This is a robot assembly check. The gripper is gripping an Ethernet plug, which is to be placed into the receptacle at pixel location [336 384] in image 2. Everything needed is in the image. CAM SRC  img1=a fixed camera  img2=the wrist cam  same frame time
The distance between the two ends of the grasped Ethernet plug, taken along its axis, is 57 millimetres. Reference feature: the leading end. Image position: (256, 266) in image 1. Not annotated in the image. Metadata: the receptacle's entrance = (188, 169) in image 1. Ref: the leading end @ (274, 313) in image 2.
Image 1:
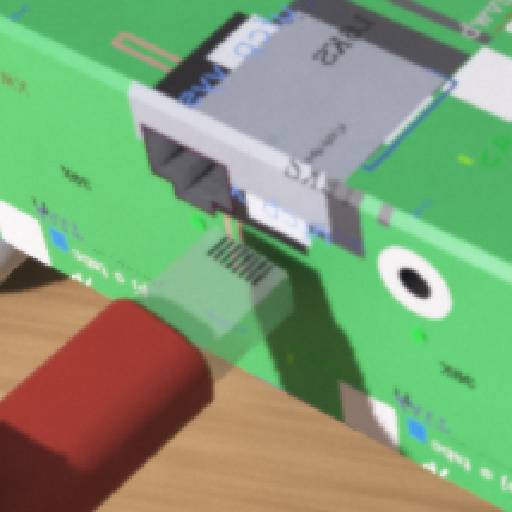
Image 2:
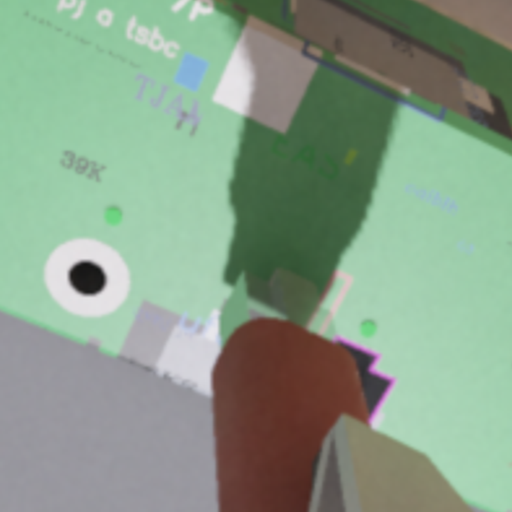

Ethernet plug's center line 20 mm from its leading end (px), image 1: (136, 375)
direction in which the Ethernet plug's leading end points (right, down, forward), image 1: [0.63, -0.67, 0.39]
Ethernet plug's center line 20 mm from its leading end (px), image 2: (287, 398)
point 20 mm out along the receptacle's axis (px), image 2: (338, 473)
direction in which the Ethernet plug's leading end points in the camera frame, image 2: [-0.09, -0.56, 0.82]
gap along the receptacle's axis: 3.1 mm
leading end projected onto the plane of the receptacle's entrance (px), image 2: (275, 301)
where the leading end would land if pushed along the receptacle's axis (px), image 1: (272, 250)
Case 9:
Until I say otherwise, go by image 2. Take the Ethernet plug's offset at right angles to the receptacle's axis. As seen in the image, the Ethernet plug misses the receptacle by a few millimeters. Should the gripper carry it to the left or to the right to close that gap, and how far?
To the right, 7.6 mm
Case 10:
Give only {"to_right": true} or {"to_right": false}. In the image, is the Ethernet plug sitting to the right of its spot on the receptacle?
{"to_right": false}
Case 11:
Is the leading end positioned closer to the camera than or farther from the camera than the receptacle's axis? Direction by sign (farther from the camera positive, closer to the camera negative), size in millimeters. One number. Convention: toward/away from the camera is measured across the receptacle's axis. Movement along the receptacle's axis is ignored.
-11.2
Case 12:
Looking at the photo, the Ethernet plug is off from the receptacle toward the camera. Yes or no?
Yes
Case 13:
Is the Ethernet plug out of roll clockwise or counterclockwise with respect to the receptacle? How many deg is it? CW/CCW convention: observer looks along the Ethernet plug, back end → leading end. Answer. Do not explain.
3° clockwise
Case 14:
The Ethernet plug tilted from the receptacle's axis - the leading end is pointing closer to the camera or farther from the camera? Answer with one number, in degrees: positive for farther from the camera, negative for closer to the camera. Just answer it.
0
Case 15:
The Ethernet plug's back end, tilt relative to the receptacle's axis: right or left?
right
